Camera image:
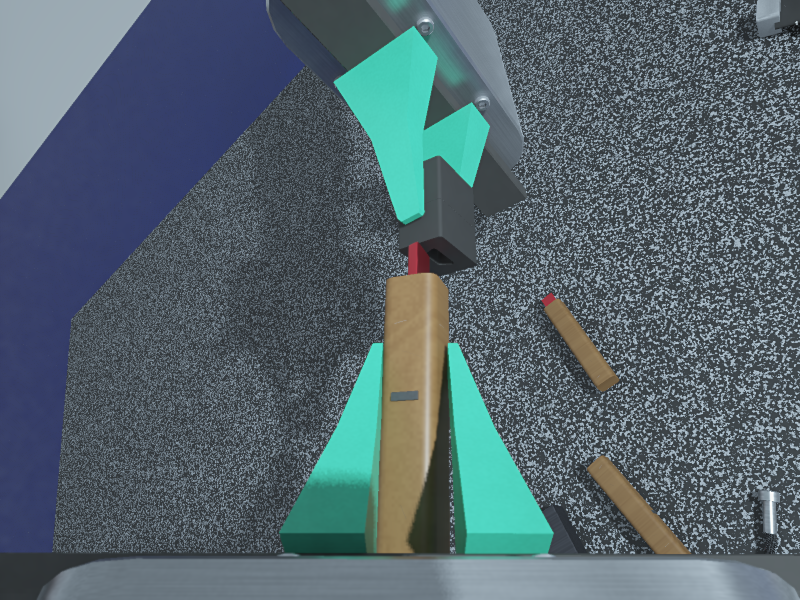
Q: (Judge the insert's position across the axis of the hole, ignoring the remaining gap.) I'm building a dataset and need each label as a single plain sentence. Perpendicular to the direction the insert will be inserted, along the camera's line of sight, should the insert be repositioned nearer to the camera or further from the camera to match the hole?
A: It should be repositioned further from the camera.
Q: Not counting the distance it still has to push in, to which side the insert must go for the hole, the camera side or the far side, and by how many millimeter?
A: To the far side, 7.0 mm.
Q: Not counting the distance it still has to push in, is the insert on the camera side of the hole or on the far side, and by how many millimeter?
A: On the camera side, 7.0 mm.
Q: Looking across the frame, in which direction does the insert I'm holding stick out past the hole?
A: To the left.
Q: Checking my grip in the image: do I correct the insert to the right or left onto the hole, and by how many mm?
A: Right, 5.1 mm
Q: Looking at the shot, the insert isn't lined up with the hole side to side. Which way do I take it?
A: Right
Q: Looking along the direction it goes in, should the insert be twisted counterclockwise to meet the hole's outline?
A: Yes.
